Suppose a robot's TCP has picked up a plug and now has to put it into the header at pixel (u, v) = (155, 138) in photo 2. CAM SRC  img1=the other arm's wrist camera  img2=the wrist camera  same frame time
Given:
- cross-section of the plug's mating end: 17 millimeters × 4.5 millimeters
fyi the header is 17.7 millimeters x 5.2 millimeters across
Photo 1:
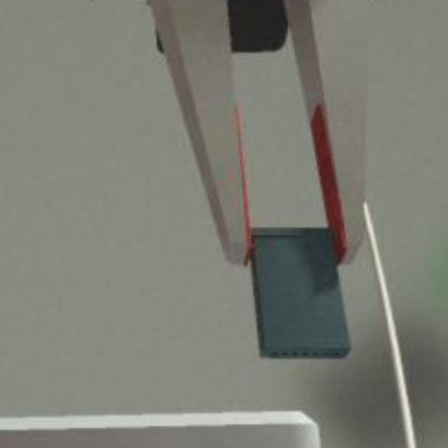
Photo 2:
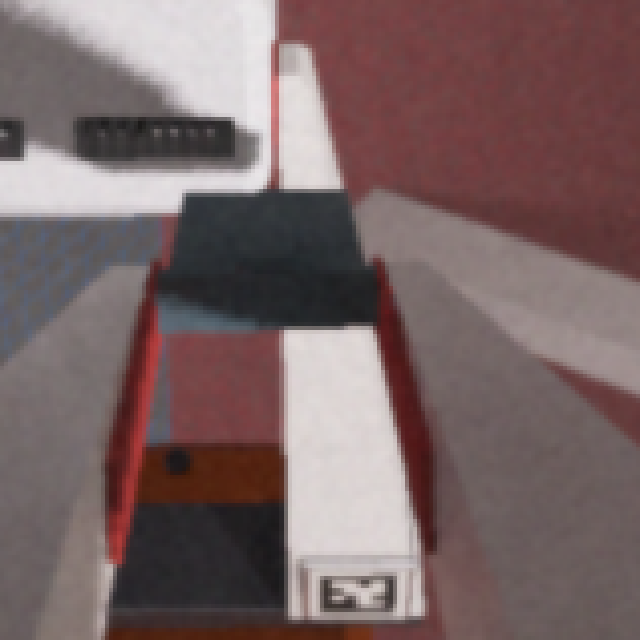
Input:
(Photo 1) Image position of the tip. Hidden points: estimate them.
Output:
(305, 354)

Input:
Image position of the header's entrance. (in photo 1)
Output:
(244, 418)

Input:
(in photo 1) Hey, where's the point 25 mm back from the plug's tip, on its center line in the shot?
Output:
(290, 248)

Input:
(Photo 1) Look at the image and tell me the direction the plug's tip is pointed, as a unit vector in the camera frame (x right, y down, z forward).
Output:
[-0.01, 0.88, -0.47]

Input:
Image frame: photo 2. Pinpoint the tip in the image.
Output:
(265, 210)

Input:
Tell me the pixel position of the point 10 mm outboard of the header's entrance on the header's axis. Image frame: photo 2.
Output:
(146, 179)

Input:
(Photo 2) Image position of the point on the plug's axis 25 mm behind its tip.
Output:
(267, 288)

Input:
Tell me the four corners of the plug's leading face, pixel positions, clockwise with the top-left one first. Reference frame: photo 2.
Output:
(182, 191), (348, 187), (348, 229), (183, 233)

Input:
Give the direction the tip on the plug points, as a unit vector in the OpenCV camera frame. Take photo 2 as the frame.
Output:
[-0.02, -0.10, 0.99]

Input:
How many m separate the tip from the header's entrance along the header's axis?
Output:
0.012 m

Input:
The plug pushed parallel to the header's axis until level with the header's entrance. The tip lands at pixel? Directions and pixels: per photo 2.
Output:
(267, 159)

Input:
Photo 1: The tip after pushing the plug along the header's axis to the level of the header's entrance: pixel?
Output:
(311, 415)

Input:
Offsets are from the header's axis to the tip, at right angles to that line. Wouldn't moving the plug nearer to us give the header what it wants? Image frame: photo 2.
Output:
Yes

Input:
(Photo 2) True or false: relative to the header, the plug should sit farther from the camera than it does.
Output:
False

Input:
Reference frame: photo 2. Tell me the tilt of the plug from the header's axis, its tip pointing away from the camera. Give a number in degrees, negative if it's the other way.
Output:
12.5

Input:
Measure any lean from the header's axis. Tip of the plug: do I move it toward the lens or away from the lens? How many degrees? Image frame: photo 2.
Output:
Toward the lens, 12.5°

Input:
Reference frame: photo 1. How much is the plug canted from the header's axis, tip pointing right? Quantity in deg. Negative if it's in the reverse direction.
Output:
1.3
